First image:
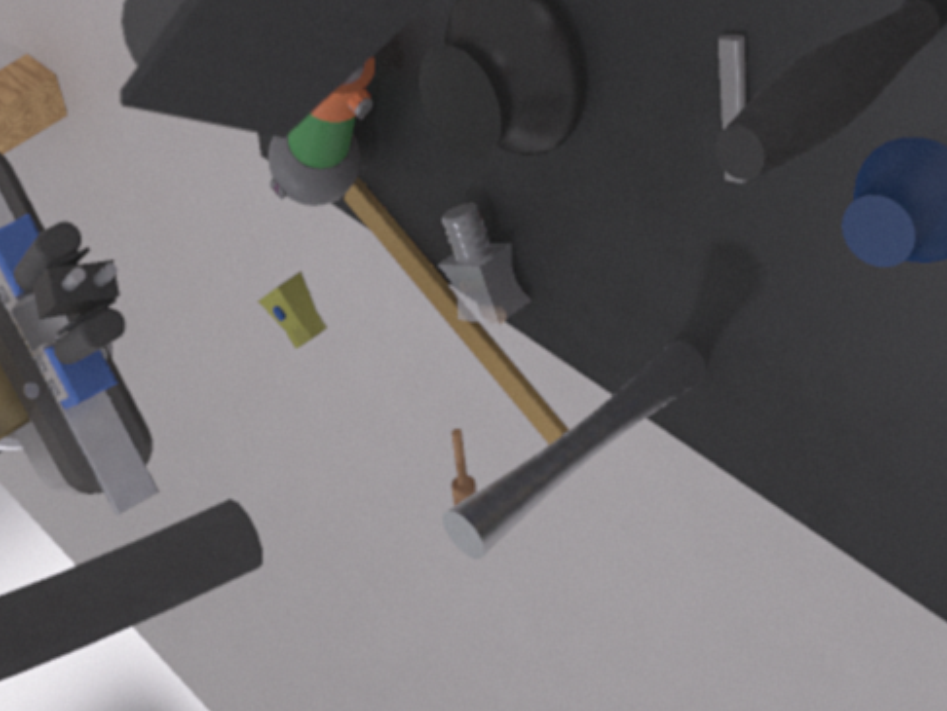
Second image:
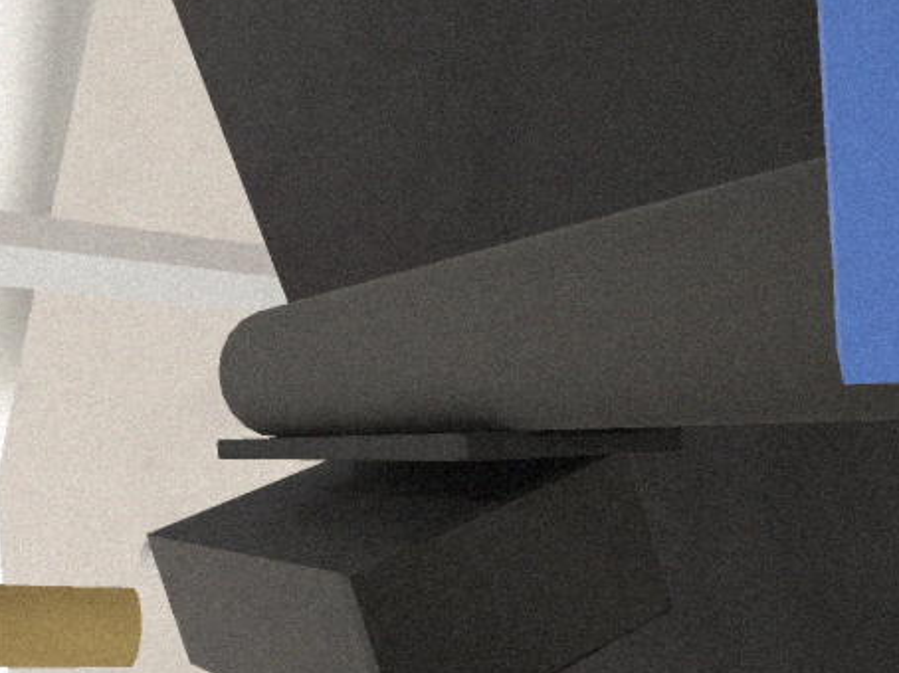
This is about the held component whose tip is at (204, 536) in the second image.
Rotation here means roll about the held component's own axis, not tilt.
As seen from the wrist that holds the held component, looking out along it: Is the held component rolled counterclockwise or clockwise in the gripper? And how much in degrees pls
counterclockwise, 18°
